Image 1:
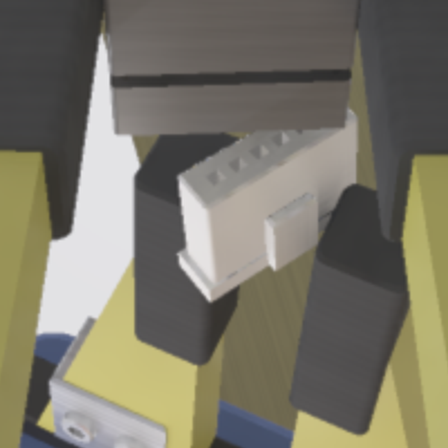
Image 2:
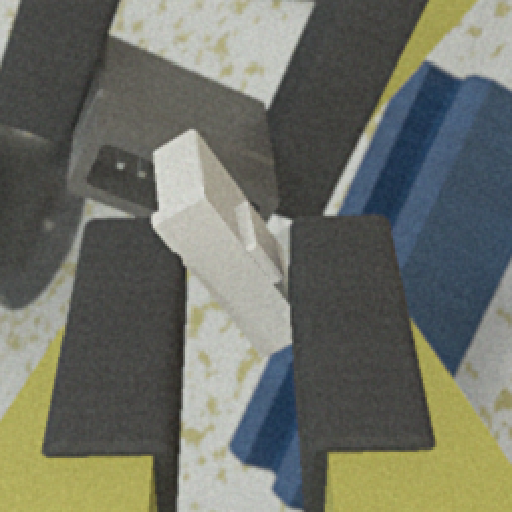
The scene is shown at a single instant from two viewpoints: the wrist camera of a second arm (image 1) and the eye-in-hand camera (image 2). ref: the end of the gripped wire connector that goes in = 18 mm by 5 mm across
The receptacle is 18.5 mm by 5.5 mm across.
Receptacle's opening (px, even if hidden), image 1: (228, 97)
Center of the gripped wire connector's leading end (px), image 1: (269, 145)
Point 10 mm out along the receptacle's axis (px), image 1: (227, 162)
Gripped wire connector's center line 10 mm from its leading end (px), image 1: (272, 209)
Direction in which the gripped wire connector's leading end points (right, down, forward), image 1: [-0.04, -0.74, -0.67]
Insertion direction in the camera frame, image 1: [0.03, -0.72, -0.69]
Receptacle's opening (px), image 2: (174, 194)
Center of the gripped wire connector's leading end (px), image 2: (220, 201)
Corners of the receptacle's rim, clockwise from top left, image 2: (103, 142), (262, 205), (240, 243), (83, 183)
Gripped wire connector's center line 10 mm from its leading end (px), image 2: (230, 257)
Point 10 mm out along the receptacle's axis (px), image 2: (174, 248)
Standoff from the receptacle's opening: 3.4 mm
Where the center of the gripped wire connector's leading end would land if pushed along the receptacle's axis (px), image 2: (219, 184)
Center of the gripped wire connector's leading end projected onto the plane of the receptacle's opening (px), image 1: (271, 122)

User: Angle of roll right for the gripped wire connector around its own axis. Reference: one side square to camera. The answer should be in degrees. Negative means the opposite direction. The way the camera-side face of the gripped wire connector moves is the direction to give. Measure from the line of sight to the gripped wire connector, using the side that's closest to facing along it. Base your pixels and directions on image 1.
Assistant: 34.3

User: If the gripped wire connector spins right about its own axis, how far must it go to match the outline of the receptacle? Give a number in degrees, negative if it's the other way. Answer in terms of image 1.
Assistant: -32.1

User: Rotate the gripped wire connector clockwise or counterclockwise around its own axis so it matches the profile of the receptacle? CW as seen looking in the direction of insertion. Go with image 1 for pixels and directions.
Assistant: Counterclockwise

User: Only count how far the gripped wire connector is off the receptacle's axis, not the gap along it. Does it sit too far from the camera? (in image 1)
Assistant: No.

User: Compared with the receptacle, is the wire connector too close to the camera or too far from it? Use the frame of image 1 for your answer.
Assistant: Too close

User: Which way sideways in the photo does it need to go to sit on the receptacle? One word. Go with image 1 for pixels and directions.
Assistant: left

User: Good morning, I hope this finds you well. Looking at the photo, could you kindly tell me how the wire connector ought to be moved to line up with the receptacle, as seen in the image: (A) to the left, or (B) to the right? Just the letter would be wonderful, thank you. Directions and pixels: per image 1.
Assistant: A

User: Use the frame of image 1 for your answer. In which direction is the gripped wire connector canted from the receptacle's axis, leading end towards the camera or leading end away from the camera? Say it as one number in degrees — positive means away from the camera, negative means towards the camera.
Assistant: 1.2

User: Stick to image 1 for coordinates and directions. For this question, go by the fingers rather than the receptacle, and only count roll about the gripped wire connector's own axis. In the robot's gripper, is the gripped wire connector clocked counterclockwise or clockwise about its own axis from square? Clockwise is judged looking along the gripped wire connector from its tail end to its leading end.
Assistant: Counterclockwise

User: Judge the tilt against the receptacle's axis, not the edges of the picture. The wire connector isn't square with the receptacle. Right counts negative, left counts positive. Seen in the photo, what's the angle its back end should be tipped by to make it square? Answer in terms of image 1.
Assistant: 3.9°
